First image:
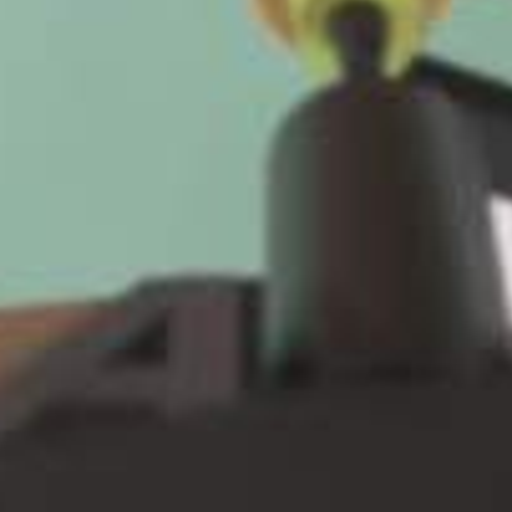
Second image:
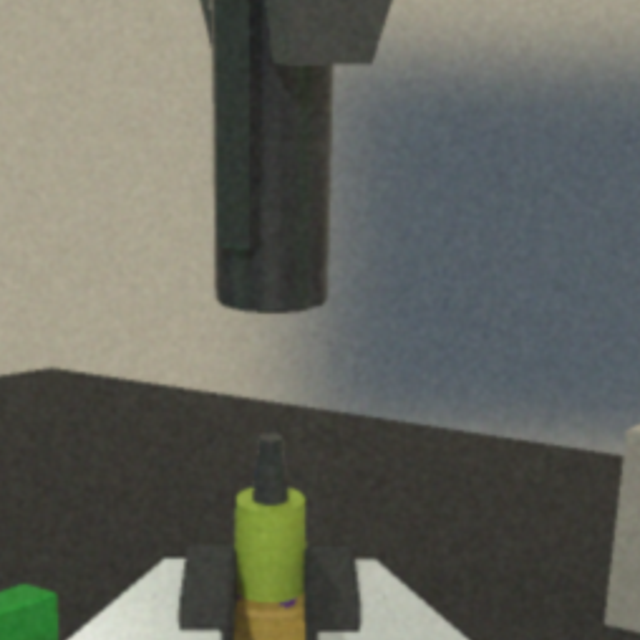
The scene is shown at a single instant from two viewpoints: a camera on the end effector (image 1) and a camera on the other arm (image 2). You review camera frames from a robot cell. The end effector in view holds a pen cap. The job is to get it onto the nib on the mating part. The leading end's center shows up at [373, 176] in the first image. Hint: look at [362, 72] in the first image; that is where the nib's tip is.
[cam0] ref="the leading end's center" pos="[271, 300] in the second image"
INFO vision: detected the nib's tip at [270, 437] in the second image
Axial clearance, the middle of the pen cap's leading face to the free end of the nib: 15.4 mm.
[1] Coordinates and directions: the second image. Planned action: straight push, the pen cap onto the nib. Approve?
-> Yes. It's lined up and straight, so slide it straight on.
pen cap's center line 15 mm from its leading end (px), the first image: [386, 298]
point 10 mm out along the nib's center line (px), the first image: [369, 137]
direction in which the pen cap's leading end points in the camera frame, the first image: [0.00, -0.26, 0.97]
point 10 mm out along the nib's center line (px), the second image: [271, 349]
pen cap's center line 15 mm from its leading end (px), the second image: [272, 153]
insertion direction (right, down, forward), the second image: [-0.01, 0.90, 0.44]
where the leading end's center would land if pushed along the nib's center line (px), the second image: [270, 437]
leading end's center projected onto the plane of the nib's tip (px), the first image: [362, 72]
